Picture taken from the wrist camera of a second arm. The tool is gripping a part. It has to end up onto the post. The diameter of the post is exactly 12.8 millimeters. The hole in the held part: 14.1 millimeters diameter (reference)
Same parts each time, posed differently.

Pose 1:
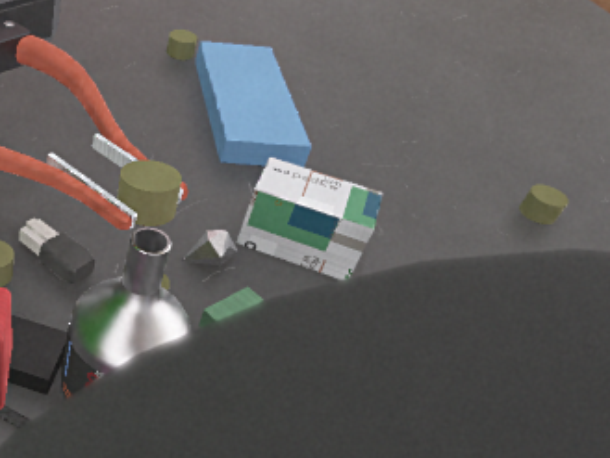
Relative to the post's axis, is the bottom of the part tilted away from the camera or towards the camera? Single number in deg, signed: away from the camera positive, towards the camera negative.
-5

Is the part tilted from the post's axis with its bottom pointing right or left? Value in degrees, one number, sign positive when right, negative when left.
3
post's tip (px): (150, 240)
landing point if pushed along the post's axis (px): (140, 233)

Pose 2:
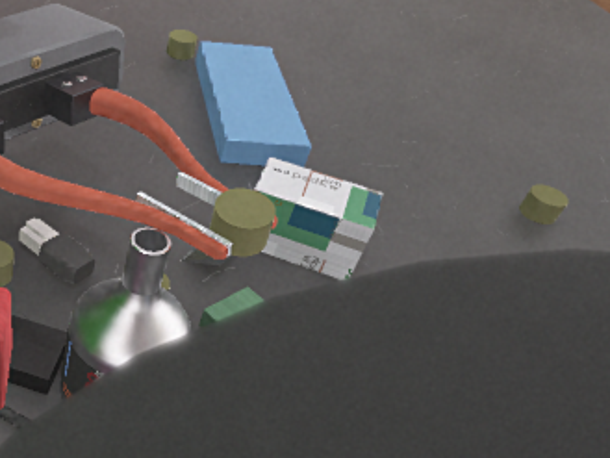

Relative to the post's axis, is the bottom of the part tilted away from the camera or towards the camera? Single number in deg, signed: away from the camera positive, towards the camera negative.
5

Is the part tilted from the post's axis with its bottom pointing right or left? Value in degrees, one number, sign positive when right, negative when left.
4
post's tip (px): (150, 240)
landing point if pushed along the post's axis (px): (236, 239)

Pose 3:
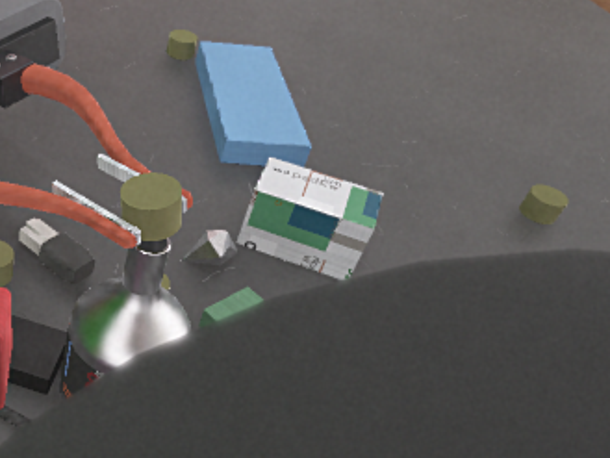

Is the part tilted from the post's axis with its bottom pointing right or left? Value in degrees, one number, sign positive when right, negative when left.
11
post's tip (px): (150, 240)
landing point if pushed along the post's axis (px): (148, 237)
